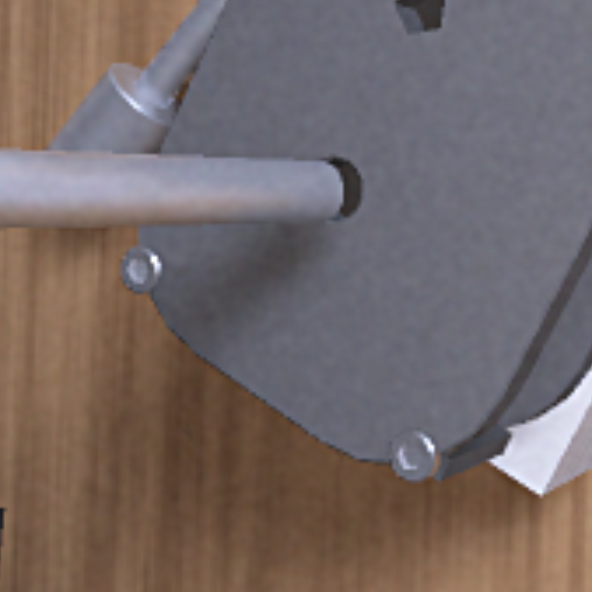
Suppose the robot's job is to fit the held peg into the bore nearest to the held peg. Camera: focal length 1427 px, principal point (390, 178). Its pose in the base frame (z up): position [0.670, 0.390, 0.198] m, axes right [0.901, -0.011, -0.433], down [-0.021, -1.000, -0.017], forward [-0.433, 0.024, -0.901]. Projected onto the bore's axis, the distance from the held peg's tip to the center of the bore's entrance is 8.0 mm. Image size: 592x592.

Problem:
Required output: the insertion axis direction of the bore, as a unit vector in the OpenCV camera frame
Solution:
[0.43, 0.02, 0.90]
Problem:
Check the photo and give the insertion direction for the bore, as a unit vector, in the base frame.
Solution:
[0.00, 0.00, -1.00]
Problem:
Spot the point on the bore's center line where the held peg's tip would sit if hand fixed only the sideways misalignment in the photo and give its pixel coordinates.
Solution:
(298, 189)
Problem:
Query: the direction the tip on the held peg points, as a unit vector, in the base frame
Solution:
[0.17, 0.00, -0.98]
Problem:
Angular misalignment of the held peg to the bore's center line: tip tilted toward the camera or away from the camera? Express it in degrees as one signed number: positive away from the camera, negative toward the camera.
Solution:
-10
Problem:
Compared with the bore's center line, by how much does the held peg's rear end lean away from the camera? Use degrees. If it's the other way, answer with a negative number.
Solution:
10
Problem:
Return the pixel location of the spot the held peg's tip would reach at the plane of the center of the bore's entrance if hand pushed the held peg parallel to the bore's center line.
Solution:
(356, 192)
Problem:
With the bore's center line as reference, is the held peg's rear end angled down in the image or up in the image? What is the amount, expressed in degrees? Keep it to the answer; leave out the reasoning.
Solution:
0°
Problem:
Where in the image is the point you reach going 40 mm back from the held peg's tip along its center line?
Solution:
(27, 189)
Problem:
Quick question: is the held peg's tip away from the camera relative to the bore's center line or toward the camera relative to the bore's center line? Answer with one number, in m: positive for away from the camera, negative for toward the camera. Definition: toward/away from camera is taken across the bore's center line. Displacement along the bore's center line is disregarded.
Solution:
-0.0030
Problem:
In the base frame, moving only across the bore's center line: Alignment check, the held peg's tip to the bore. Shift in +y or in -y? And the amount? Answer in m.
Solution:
+y, 0.0003 m
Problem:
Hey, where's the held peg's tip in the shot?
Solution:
(322, 192)
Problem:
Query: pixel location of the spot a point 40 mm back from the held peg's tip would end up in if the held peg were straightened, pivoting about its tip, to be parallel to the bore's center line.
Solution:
(90, 188)
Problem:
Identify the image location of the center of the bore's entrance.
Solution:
(333, 190)
